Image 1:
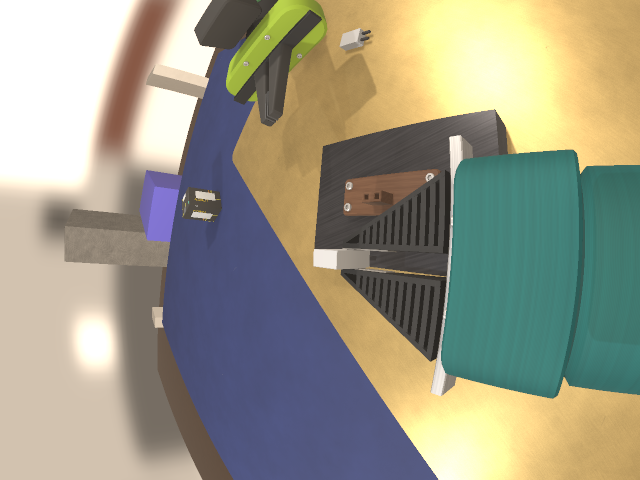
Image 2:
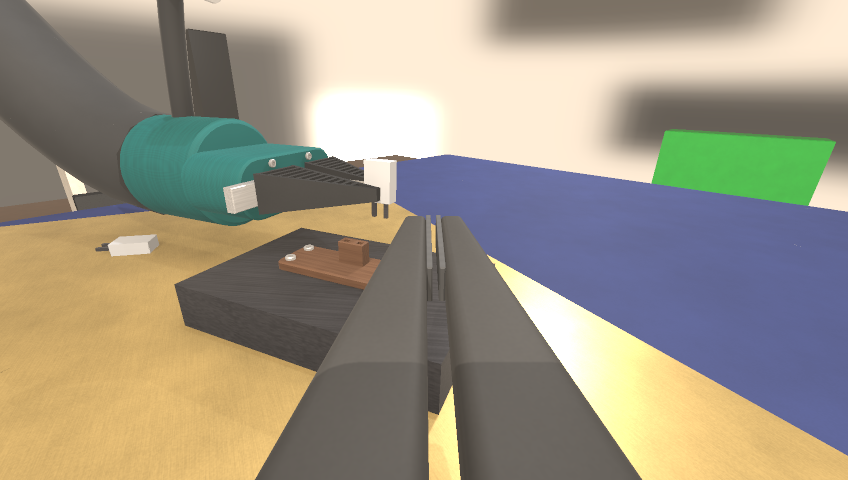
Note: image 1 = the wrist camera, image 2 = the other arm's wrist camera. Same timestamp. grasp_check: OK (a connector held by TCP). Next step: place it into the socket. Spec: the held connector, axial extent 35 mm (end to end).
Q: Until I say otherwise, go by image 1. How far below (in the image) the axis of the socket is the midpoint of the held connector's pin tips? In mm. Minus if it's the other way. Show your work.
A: Leading end at (369, 257), socket at (371, 196)
Gap along the axis ≈ 2.3 mm
Pushed straight in, it lands at (371, 257)
Its miss has a component of 60.5 px toward the bottom of the picture
Scale that way ≈ 1.71 px/mm
Offset = 60.5 / 1.71 = 35.4 mm
Final answer: +35.4
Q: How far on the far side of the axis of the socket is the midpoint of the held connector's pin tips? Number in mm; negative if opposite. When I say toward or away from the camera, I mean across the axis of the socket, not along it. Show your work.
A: Image 1: leading end at (369, 257), socket at (371, 196)
Image 2: leading end at (380, 217), socket at (353, 241)
Let g be the gap along the axis, d the offset away from image 1's camera, and s the offset downward in image 1
s ≈ 35.4 mm
In image 1 it looks -8.7 mm out along the axis: 0.65 g + 0.75 d - 0.12 s = -8.7
In image 2 it looks 14.0 mm out along the axis: 0.93 g - 0.24 d + 0.28 s = 14.0
Solving: g = 2.3 mm, d = -8.0 mm
Final answer: -8.0
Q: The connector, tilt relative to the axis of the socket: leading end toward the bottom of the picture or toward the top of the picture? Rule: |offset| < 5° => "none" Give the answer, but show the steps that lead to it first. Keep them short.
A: Leading end at (369, 257)
30 mm back along its center line: (331, 258)
If it were straight, that would be at (331, 255)
The difference has a component of 2.8 px toward the bottom of the picture
At about 1.98 px/mm, that's 2.8 / 1.98 = 1.4 mm
Its tail end leans asin(1.4 / 30) = 3° that way, so its leading end points toward the top of the picture
Final answer: none
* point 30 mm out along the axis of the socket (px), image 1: (335, 186)
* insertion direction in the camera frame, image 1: [0.75, 0.07, 0.66]
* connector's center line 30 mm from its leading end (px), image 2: (380, 168)
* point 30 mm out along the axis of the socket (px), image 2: (350, 185)
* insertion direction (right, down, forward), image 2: [-0.02, 0.93, 0.37]
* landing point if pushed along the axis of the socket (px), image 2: (380, 220)
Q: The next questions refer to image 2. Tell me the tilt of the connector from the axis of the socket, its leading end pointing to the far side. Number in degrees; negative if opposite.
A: -2
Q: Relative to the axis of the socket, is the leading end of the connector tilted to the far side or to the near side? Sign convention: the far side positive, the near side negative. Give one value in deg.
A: -2
